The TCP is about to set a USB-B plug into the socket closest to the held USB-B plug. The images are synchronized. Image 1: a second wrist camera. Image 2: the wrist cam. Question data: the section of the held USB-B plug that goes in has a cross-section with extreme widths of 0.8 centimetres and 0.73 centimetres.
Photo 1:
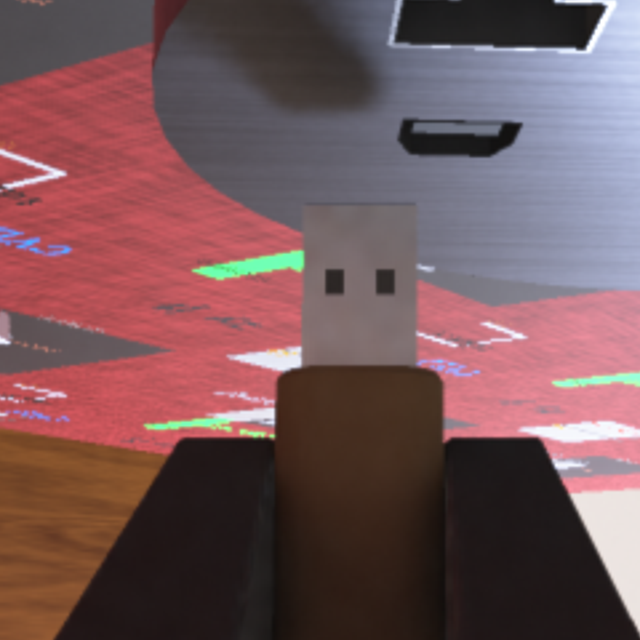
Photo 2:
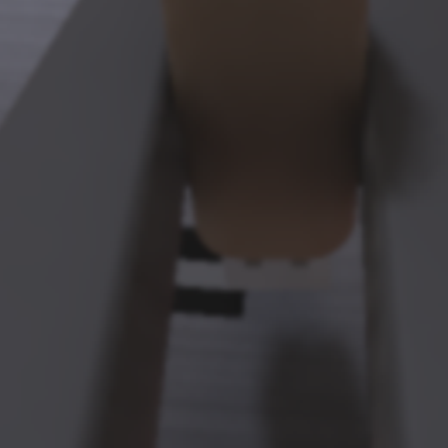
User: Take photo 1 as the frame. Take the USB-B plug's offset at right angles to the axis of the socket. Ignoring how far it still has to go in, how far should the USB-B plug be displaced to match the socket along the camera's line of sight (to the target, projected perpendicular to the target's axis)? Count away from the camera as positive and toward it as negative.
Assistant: +1 mm
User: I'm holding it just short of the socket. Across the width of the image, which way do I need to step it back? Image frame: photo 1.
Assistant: To the right.
